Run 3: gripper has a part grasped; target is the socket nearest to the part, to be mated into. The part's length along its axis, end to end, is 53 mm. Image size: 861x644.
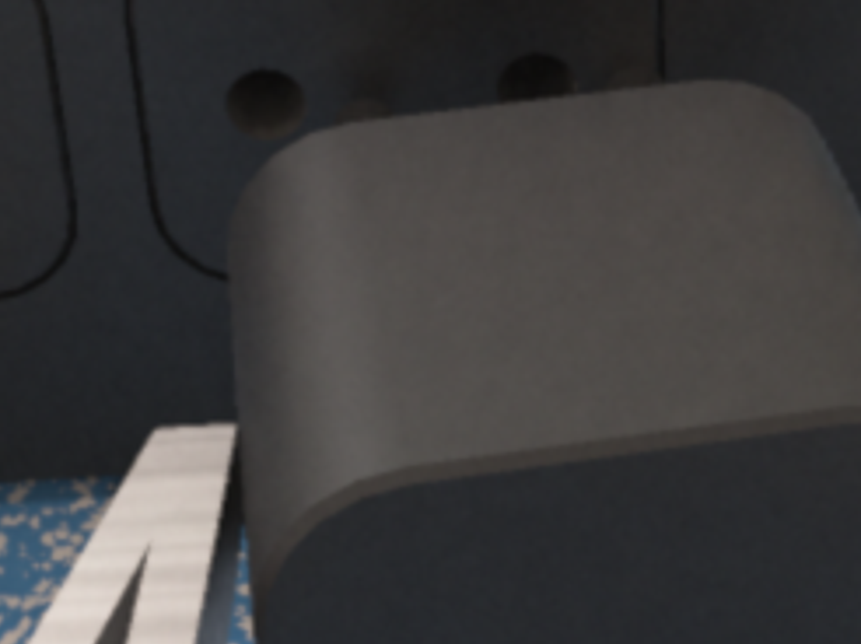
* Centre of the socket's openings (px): (401, 96)
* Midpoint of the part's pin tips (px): (499, 106)
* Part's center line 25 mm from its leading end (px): (553, 302)
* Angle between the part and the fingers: 8°
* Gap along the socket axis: 1.3 mm
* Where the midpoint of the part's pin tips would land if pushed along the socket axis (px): (499, 97)
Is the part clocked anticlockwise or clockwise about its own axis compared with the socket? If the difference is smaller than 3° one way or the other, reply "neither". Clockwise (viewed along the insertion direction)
neither
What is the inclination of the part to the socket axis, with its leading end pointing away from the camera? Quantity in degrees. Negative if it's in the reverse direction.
0
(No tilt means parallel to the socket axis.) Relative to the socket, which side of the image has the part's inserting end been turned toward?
Left
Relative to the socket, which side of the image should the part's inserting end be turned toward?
Right
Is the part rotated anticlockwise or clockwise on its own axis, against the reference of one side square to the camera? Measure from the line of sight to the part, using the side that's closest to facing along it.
Clockwise
